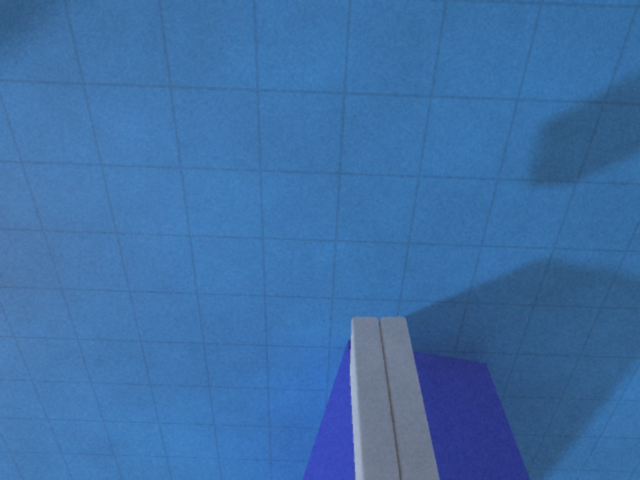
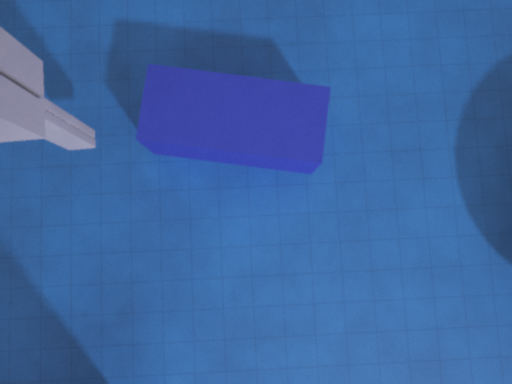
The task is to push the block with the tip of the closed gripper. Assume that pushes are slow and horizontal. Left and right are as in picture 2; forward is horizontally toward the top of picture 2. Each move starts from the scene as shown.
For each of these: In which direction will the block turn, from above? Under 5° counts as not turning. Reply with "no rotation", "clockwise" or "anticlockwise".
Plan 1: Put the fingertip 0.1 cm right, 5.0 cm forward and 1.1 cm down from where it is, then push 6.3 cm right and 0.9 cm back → clockwise
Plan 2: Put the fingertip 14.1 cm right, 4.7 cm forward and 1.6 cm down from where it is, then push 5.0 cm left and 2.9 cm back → clockwise
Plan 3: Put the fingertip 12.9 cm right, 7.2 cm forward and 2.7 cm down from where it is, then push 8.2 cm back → clockwise
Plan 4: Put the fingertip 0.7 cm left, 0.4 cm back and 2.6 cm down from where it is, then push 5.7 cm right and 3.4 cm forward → clockwise
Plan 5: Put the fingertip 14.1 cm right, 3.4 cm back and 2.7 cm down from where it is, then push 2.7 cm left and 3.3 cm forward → anticlockwise
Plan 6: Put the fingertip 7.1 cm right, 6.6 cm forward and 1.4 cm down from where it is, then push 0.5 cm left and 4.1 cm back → anticlockwise
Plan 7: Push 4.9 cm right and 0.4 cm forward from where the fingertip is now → no rotation
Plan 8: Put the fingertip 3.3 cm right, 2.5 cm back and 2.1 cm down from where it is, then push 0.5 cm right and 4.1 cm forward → clockwise
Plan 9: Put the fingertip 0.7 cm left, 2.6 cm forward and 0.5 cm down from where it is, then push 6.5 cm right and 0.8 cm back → no rotation
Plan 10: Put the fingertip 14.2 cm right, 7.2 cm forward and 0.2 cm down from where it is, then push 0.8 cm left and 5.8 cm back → clockwise
